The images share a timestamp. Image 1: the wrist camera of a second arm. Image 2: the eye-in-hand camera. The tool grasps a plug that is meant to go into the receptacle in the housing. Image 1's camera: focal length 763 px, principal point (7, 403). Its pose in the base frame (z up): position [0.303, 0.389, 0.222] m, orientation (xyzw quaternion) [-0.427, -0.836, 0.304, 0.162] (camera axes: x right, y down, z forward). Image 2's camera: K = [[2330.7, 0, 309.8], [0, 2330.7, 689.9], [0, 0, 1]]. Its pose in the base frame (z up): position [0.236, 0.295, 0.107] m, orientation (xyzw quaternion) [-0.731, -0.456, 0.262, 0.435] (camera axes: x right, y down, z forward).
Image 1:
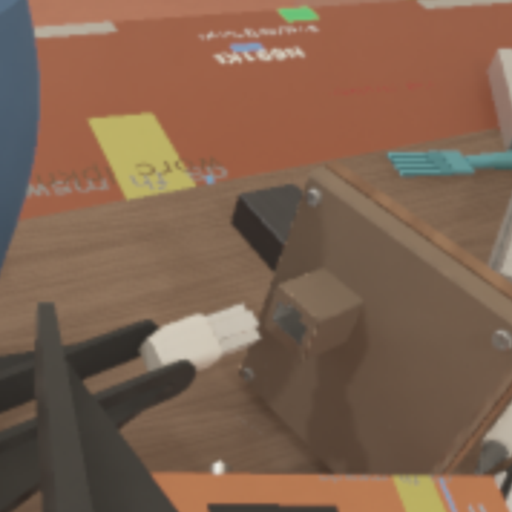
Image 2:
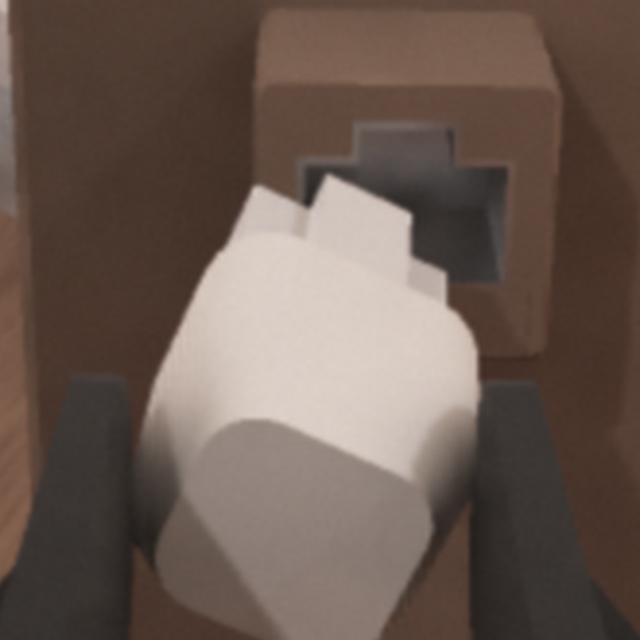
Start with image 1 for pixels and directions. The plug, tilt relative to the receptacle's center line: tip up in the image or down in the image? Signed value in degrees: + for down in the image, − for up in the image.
2
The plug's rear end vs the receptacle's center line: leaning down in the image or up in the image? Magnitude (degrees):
up, 2°
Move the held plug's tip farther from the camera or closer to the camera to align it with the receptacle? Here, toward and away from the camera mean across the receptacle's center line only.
closer
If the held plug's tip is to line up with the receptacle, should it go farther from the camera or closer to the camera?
closer
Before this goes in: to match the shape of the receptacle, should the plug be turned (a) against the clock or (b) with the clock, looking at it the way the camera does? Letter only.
a
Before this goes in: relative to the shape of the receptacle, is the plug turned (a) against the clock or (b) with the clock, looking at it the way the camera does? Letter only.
b
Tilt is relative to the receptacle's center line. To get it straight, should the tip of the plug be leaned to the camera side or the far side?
Lean it 2° to the far side.
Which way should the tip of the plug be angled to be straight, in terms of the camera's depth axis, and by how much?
Away from the camera, 2°
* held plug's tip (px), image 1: (246, 325)
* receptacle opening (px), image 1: (289, 323)
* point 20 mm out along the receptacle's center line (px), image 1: (237, 345)
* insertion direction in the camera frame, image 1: [0.89, -0.35, 0.31]
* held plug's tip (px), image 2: (326, 279)
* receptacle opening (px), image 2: (404, 224)
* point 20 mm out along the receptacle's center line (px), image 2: (416, 340)
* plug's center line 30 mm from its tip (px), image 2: (296, 510)
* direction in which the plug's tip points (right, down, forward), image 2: [0.05, -0.49, 0.87]
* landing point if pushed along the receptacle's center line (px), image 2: (325, 209)
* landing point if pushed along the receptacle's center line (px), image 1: (279, 311)
